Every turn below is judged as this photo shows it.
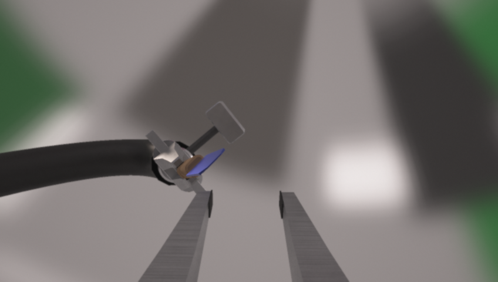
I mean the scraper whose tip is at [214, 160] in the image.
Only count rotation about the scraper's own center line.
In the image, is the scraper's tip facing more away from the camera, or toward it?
toward
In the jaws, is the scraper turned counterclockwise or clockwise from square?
counterclockwise
